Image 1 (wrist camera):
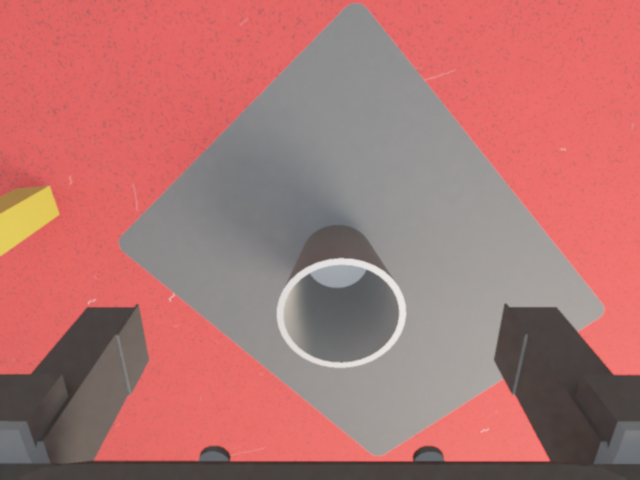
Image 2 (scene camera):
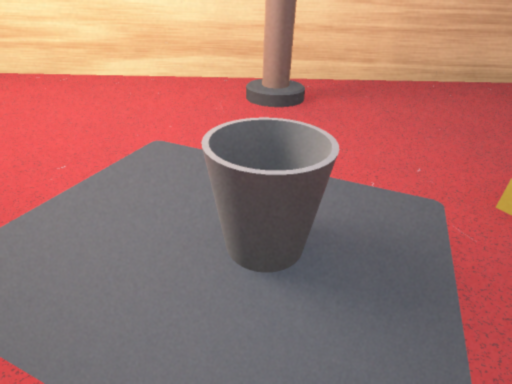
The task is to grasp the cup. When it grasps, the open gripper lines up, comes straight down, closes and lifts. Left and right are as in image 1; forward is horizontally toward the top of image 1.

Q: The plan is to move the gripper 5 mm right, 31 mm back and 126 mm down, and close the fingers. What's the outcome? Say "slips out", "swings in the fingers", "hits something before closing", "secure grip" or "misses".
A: slips out

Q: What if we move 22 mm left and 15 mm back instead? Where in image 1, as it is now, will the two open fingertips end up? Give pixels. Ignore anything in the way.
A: (77, 376) and (414, 376)

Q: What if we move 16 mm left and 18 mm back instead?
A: (99, 382) and (433, 383)

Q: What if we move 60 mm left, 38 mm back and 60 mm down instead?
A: (67, 322) and (295, 322)

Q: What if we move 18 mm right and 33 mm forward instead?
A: (197, 222) and (593, 222)
